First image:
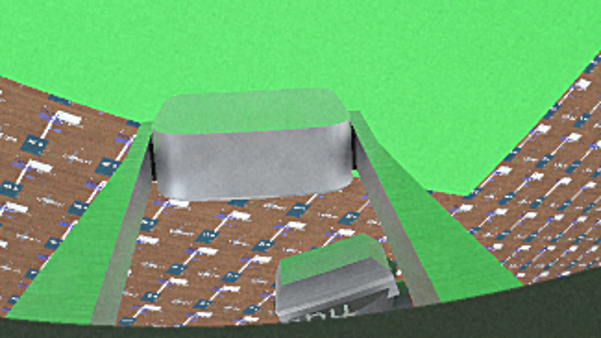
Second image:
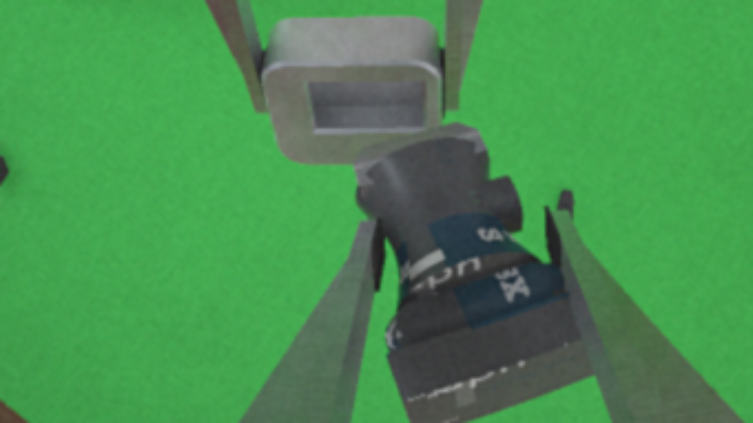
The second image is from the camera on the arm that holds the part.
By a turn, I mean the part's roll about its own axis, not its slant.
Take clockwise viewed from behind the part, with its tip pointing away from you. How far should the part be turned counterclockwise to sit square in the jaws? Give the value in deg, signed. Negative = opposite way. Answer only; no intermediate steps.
0
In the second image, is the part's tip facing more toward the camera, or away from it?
away
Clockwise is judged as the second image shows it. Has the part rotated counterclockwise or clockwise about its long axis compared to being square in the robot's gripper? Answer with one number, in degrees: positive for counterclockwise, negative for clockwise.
0
